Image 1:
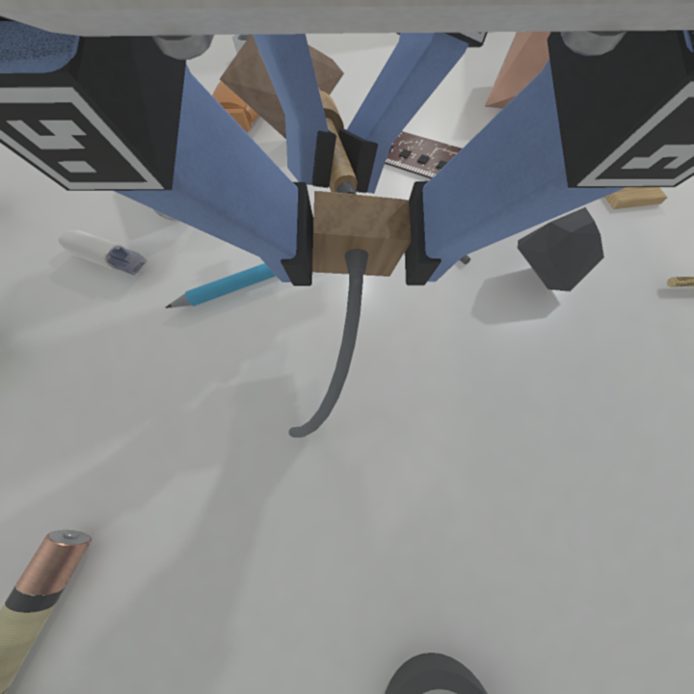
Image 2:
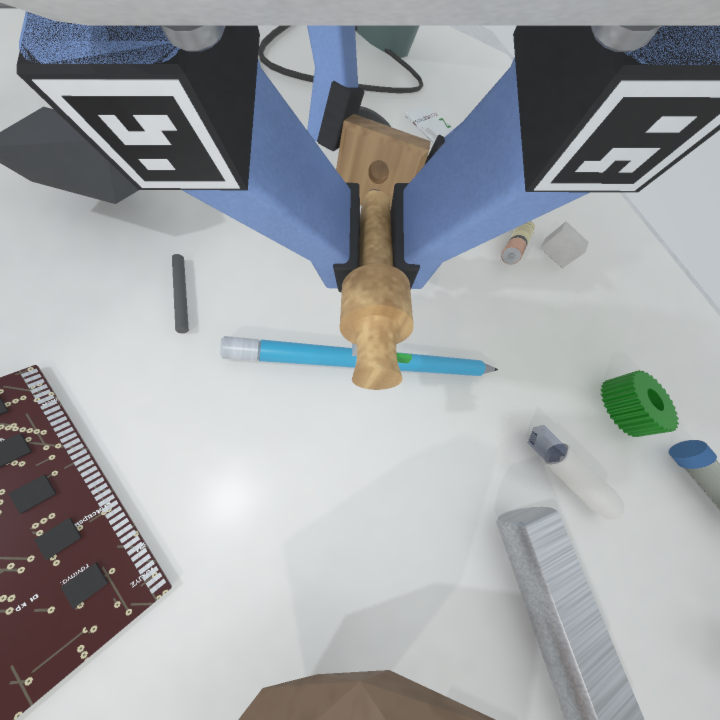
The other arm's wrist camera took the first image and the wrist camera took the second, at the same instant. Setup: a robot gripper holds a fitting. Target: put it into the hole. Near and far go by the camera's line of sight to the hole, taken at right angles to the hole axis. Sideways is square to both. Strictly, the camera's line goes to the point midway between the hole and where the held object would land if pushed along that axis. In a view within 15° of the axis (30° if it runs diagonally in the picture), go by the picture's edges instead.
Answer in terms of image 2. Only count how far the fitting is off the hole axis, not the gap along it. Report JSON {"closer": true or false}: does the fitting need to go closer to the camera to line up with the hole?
{"closer": true}
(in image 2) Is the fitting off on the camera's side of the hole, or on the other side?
the other side
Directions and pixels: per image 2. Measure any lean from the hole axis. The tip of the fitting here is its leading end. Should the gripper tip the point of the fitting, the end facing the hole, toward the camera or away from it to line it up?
Away from it
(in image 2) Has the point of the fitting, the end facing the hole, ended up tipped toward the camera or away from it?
Toward the camera
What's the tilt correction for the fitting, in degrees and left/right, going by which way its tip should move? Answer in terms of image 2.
15° right
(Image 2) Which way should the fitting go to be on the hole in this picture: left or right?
left
